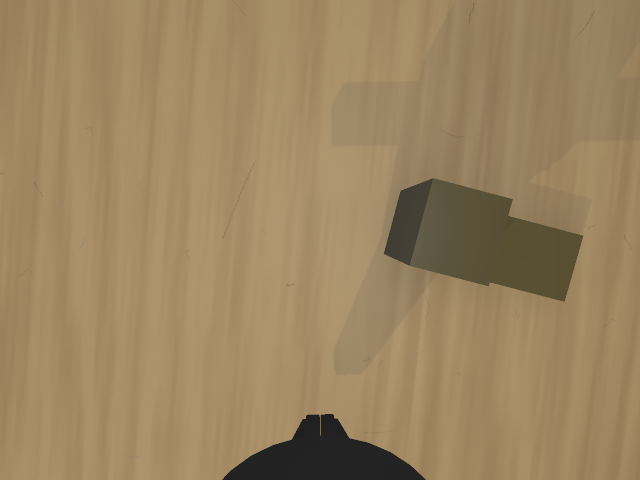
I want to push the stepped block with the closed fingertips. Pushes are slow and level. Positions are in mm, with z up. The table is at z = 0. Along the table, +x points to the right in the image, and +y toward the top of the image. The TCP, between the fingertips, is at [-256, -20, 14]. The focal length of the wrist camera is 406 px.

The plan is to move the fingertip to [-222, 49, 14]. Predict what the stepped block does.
It slides, and turns clockwise by about 10° (seen from above).

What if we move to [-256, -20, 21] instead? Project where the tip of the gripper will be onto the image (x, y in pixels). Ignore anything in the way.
[320, 437]
